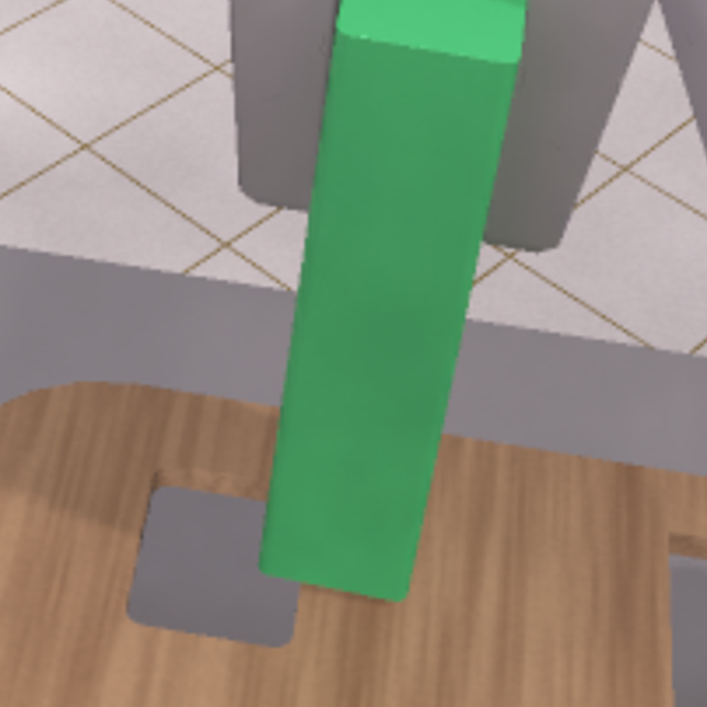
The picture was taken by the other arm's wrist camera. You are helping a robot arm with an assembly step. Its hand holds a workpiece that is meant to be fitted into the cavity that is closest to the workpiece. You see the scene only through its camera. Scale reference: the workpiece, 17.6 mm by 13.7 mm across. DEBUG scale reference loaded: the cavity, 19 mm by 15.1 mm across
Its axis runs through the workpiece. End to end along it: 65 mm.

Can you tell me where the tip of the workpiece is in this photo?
(344, 510)

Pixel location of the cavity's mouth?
(221, 552)

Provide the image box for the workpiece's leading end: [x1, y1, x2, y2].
[256, 422, 427, 604]

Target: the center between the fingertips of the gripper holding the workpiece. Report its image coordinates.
(398, 213)

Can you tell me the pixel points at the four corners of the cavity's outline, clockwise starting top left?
(156, 461), (313, 488), (291, 650), (122, 621)

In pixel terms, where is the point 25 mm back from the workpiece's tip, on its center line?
(376, 327)

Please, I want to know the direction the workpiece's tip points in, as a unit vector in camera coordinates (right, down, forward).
[-0.07, 0.80, 0.60]

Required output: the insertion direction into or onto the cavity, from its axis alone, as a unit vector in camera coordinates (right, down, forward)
[-0.07, 0.84, 0.54]

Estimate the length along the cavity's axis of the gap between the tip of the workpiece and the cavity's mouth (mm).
1.9 mm

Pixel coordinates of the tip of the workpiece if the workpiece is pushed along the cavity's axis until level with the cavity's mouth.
(341, 523)

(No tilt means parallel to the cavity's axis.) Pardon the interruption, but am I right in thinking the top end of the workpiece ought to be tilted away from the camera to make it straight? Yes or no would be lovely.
Yes

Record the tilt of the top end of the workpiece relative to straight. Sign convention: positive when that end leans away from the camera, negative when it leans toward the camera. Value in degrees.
-4°

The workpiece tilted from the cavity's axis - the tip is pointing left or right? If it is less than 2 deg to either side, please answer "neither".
neither

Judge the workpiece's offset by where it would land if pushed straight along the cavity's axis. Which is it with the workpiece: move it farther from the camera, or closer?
Move it closer to the camera, 5.6 mm.
